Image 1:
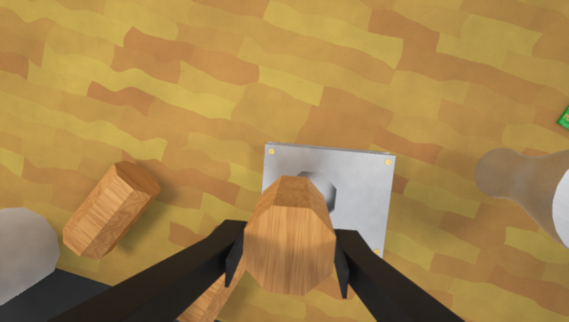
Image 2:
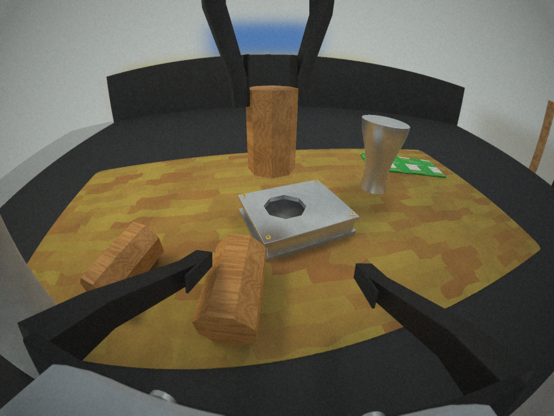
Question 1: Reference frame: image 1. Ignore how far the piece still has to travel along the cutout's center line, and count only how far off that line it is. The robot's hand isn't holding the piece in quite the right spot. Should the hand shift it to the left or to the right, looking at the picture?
It should shift it to the right.

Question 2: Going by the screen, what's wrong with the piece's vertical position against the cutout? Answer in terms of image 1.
It's high

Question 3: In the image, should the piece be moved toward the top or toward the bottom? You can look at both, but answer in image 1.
Bottom
